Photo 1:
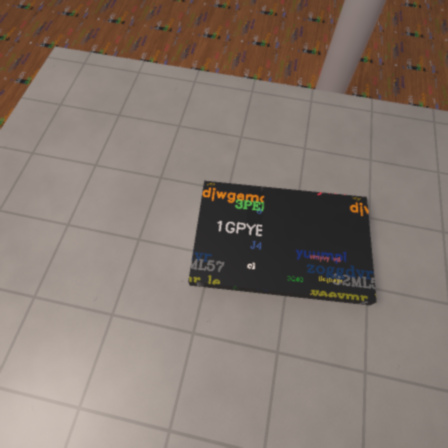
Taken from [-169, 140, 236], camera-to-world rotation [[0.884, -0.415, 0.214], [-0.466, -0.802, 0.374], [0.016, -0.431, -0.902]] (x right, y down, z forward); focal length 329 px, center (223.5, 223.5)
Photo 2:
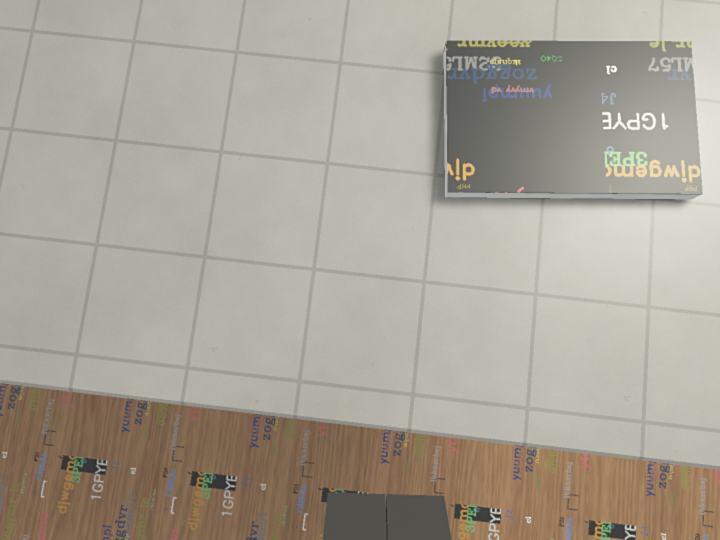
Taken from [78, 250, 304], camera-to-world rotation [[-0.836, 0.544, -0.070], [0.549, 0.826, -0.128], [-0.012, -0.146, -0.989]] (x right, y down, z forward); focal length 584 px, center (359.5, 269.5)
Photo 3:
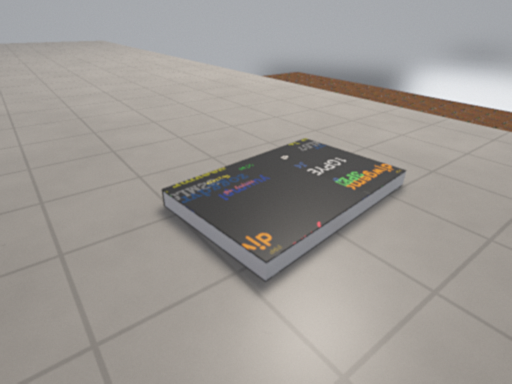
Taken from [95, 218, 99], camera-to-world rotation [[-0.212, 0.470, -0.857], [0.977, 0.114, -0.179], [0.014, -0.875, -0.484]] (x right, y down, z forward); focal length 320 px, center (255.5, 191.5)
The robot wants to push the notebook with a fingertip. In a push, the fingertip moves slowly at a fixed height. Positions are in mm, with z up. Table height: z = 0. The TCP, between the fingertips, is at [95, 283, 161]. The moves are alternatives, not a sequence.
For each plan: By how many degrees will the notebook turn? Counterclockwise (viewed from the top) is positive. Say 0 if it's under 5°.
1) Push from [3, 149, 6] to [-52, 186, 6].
0
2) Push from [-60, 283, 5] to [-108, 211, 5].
25
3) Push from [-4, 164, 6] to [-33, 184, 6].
0
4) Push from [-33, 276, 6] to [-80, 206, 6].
0
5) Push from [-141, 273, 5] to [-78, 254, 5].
-25
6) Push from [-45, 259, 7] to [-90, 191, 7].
0
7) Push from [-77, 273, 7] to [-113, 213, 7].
30
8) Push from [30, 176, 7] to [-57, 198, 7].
0
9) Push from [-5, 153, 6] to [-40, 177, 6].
0
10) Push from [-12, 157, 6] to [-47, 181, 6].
0
